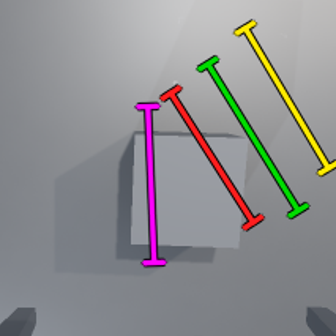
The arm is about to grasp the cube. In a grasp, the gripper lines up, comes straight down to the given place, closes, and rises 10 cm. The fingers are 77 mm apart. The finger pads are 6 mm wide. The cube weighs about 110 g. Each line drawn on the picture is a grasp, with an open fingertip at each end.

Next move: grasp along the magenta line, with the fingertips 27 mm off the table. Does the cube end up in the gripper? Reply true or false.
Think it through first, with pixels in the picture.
Open fingertips: (147, 106) and (154, 262)
Way in: clear.
The fingers overlap it by 23 mm from their tips.
Width at the pads: 49 mm
Once gripped, the pads press on it head-on.
Weight: about 110 g
Center of mass: (182, 185), 16 mm horizontally from the middle of where it's gripped
The pads can hold that.
Answer: true
